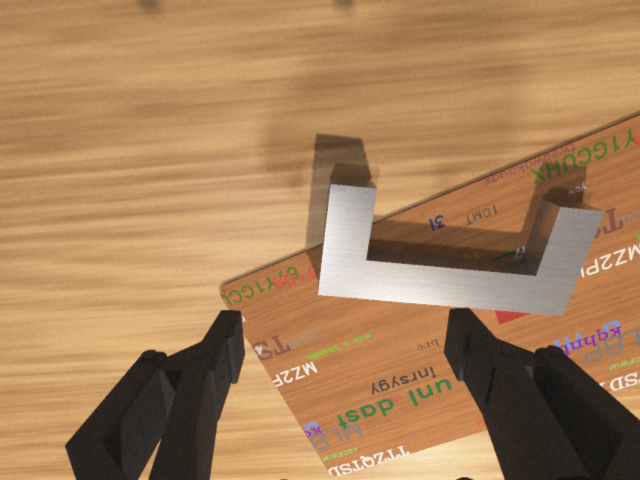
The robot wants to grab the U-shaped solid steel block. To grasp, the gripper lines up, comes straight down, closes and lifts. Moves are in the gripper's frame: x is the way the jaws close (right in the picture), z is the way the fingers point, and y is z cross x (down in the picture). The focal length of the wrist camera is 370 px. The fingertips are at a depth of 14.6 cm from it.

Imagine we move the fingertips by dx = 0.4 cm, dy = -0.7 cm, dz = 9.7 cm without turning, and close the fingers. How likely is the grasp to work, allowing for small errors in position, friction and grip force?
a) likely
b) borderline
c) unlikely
b

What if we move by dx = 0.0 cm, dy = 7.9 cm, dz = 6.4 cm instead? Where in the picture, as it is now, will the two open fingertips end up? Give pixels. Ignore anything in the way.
(272, 376) and (398, 375)

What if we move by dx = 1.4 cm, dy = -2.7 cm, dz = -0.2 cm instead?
(275, 273) and (496, 271)
